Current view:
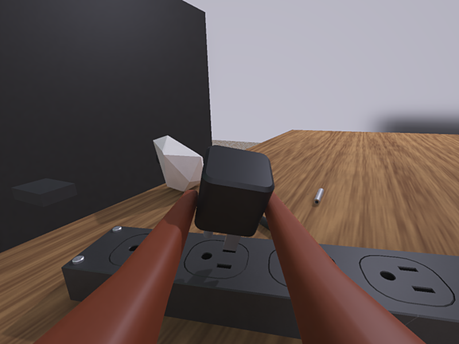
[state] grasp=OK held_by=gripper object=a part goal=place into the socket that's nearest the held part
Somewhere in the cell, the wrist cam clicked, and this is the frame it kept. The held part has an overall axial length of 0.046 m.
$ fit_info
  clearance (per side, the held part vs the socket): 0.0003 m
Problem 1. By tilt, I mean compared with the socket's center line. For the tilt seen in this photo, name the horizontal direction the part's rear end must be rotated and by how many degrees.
Left, 11°

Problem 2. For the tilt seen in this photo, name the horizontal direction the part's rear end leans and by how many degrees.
Right, 11°

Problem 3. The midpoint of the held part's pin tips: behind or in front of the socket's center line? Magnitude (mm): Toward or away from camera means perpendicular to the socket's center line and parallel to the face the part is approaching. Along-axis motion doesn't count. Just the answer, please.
2.5 mm in front

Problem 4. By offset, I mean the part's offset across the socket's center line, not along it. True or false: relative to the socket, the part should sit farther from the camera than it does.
True

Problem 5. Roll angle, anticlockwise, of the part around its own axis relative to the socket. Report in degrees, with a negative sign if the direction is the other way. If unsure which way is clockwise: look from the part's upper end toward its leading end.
12

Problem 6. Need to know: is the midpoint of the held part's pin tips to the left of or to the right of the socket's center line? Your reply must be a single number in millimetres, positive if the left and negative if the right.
-1.8

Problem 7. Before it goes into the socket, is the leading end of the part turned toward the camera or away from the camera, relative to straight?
away
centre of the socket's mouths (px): (217, 257)
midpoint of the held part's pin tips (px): (219, 236)
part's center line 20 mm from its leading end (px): (226, 210)
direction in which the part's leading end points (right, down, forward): [-0.19, 0.77, 0.61]
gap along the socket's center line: 13.7 mm
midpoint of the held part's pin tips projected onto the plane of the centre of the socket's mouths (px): (220, 259)
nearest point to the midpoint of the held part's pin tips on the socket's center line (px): (215, 234)
